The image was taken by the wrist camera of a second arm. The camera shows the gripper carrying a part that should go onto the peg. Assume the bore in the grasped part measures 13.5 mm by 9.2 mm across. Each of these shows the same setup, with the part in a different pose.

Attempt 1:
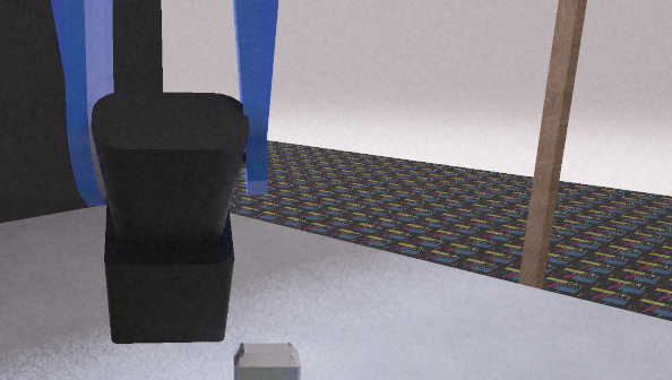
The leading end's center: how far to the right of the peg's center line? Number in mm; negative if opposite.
-19.1
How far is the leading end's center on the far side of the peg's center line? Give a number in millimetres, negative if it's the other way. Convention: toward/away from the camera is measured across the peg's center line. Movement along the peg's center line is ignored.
8.9
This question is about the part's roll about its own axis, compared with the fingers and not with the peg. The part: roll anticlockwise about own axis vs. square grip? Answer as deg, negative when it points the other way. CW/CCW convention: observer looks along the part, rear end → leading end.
2
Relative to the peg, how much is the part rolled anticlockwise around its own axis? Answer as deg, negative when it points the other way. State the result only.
4
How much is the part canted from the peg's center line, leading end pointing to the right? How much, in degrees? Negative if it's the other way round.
-3
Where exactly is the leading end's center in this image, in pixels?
[167, 307]
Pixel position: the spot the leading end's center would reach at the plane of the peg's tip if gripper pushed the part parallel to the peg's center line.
[168, 329]

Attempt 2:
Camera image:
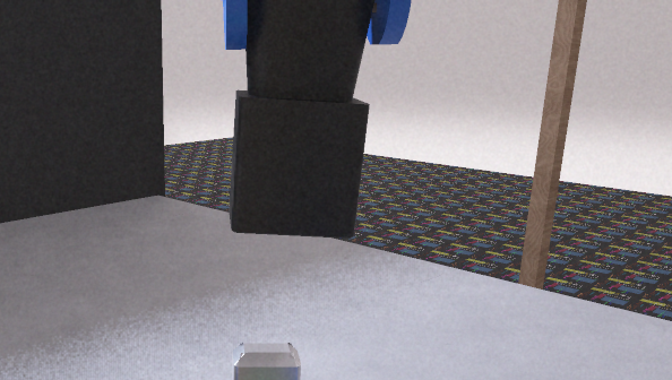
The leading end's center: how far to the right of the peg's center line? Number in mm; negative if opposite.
3.3
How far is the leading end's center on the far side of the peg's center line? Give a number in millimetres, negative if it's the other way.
5.4
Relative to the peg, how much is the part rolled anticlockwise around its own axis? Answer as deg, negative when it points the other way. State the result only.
0
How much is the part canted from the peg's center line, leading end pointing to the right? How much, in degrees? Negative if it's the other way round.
-3
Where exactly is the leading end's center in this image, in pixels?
[288, 223]
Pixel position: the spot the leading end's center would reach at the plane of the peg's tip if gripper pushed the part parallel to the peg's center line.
[284, 337]

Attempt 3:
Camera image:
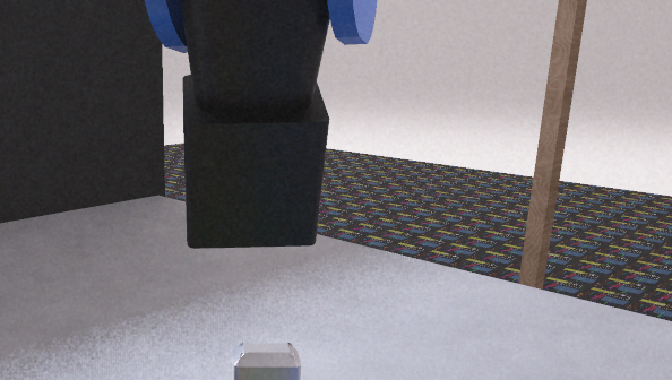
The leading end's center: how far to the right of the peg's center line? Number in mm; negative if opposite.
-3.8
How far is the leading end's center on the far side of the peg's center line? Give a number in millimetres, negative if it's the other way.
-1.2
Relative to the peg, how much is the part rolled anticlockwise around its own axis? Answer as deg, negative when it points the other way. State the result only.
2
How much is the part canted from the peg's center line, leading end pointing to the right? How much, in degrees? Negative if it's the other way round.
-1
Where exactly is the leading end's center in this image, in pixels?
[248, 218]
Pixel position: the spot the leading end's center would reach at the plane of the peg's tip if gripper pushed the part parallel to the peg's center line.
[246, 350]

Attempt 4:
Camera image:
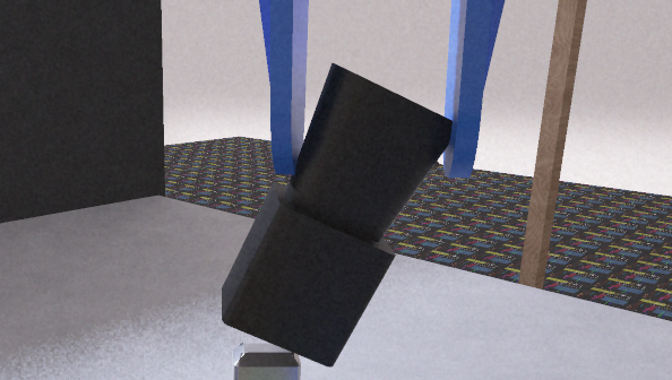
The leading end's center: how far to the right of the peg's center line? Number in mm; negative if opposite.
1.4
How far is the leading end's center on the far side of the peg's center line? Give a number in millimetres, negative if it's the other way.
-1.2
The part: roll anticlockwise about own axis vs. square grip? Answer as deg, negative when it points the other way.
13
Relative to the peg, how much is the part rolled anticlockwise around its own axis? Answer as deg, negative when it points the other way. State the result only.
-1
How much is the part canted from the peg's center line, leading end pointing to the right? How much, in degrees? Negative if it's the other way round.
-24
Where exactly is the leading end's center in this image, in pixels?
[274, 326]
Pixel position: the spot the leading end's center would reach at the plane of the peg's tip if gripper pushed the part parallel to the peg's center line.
[273, 350]

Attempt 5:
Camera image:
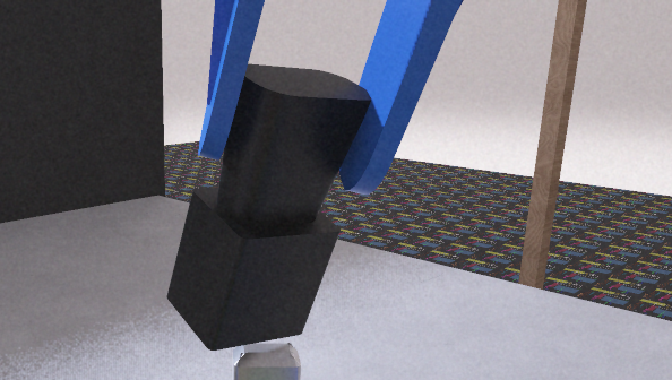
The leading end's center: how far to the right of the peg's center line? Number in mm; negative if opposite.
-6.2
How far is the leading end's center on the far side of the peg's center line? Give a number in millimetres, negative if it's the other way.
2.8
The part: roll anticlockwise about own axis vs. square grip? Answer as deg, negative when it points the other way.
32
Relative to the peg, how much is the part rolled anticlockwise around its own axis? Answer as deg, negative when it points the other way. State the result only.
32
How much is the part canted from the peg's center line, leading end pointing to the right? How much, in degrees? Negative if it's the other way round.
-14
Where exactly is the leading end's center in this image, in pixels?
[234, 315]
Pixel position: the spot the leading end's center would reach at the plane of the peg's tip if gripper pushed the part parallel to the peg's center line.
[234, 341]

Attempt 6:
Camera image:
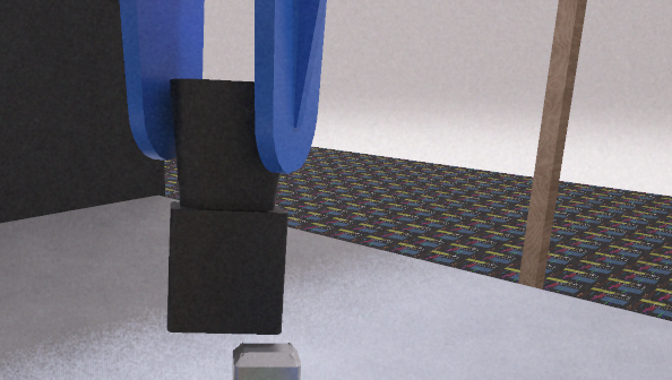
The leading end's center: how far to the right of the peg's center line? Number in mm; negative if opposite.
-8.7
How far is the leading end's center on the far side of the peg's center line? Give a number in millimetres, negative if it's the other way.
7.9
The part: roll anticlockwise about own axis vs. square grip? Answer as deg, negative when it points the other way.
30
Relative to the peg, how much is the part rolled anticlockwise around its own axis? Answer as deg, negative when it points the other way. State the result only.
2
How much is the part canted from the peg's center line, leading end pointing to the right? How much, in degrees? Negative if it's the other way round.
-2
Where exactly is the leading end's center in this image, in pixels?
[221, 322]
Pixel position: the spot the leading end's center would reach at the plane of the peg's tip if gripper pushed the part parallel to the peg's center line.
[221, 330]

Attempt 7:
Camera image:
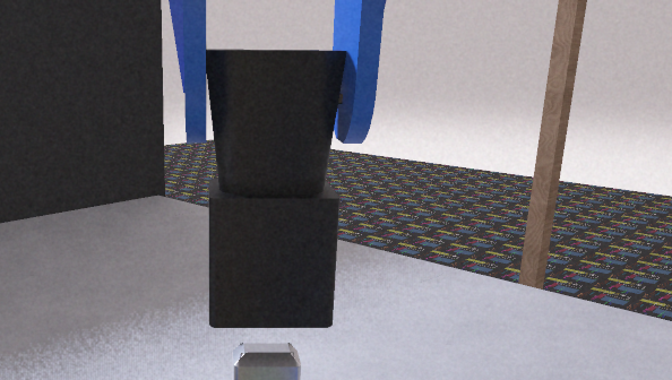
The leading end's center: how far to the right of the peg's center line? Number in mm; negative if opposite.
0.0
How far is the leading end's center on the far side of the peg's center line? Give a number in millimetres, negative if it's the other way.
0.0
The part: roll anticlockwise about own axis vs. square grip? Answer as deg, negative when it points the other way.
0
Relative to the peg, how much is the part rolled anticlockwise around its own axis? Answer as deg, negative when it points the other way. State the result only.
0
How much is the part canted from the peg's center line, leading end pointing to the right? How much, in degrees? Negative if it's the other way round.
0
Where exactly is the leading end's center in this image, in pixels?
[267, 310]
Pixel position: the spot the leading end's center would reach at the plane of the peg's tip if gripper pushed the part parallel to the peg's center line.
[266, 347]

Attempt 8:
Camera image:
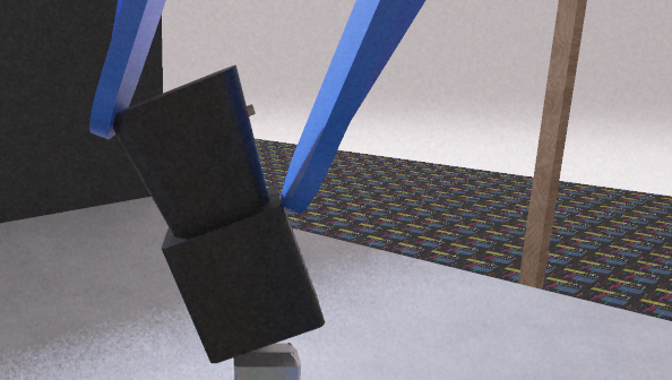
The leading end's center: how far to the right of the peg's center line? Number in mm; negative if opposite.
-0.2
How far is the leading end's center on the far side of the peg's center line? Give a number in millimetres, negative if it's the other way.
0.3
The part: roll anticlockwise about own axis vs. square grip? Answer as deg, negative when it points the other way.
0
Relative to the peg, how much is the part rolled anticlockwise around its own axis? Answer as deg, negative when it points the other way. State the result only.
-2
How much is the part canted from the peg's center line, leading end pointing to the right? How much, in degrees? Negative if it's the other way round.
22
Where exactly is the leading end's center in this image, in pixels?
[265, 327]
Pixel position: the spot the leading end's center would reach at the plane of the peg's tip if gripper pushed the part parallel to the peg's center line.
[265, 347]
